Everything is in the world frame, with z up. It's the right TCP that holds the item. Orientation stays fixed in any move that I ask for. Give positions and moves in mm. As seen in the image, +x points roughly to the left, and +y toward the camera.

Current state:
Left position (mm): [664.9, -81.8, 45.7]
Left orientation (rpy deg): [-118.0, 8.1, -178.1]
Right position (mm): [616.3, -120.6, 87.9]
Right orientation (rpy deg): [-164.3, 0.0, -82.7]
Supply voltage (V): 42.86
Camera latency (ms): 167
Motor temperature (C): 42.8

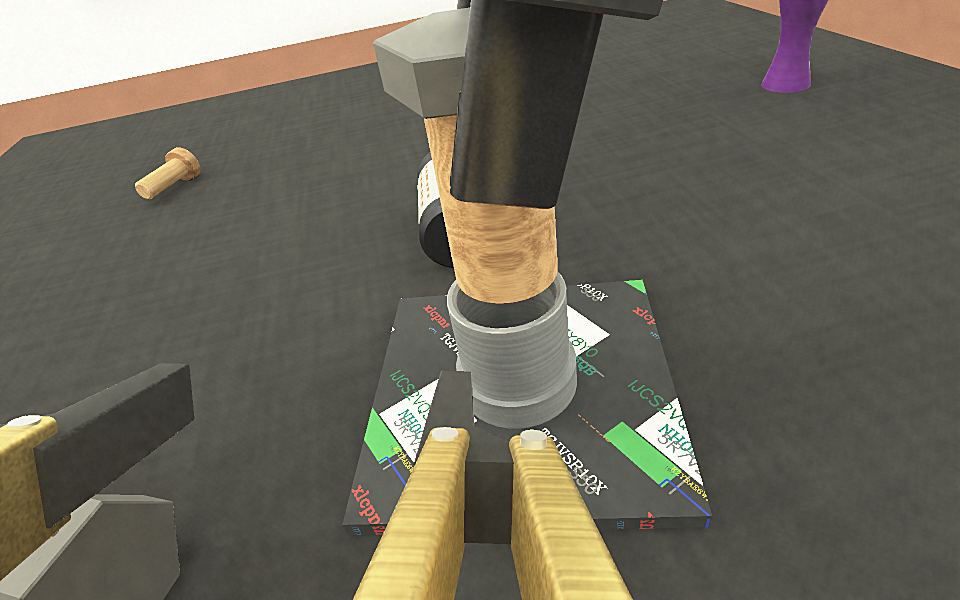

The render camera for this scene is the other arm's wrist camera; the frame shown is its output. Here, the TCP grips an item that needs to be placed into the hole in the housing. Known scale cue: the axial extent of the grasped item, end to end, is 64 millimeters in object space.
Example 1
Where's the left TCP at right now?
[664.9, -81.8, 45.7]
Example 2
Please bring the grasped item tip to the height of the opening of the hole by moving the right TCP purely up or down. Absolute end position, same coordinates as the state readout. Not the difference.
[616.3, -120.6, 80.4]
